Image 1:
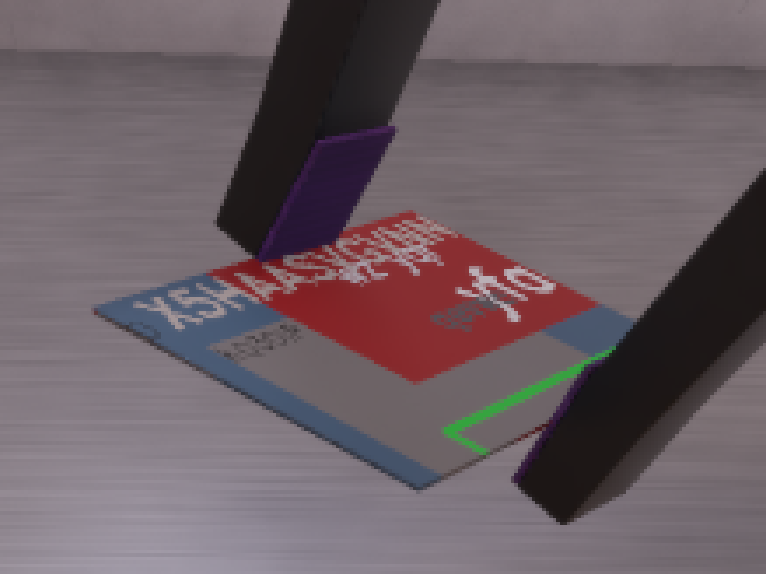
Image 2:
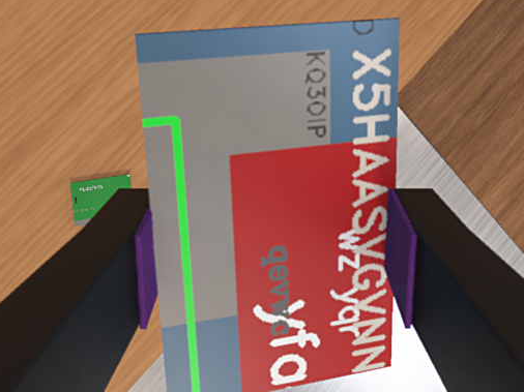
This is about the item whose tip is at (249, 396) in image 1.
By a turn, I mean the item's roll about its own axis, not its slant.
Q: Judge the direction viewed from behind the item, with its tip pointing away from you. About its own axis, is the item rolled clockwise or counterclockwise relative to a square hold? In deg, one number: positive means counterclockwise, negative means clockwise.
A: -13
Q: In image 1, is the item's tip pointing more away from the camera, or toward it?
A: toward
